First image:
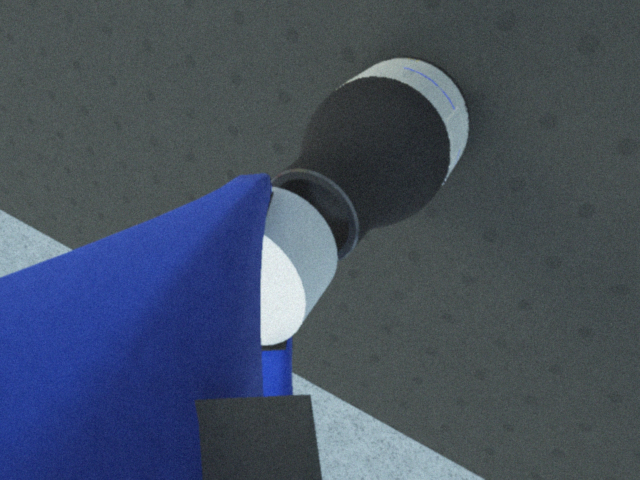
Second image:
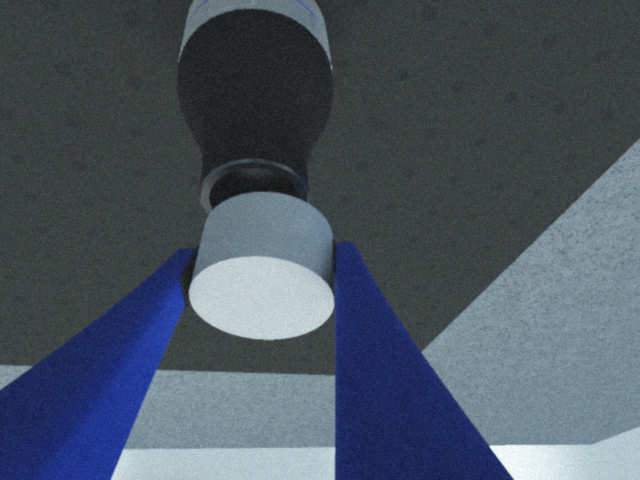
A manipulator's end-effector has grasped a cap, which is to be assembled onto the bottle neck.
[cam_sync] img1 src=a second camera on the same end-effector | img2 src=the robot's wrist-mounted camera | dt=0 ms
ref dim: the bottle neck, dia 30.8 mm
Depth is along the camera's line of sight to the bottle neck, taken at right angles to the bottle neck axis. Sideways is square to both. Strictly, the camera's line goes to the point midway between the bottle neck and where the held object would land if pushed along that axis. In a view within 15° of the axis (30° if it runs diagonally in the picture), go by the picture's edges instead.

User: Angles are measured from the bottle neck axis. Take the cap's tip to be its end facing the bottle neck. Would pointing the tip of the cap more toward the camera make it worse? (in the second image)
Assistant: No
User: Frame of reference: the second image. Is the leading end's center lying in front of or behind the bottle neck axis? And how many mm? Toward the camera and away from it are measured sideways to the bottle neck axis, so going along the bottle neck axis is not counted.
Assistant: Behind, 3.9 mm
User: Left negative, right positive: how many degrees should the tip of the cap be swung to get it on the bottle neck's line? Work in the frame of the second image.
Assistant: -4.8°
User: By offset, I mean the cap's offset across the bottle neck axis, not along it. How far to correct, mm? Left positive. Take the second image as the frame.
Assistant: 3.9 mm
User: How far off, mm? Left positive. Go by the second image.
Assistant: -3.9 mm
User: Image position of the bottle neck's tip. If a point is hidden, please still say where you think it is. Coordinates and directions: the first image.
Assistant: (308, 219)
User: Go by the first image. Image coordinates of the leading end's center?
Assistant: (278, 245)
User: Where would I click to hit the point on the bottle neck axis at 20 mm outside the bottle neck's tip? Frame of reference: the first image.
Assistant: (271, 256)
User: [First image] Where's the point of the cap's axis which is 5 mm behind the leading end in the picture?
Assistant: (269, 254)
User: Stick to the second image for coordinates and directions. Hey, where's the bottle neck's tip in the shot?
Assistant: (255, 201)
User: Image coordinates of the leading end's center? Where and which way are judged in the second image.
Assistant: (269, 238)
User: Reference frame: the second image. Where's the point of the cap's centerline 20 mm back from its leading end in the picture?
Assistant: (262, 298)
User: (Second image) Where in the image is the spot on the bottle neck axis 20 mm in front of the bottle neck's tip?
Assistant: (254, 259)
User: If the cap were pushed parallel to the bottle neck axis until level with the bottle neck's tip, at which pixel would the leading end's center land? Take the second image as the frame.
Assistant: (268, 210)
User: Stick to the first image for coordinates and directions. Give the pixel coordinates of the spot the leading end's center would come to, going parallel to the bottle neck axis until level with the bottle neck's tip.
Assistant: (296, 227)
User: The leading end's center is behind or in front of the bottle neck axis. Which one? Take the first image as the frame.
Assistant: Behind
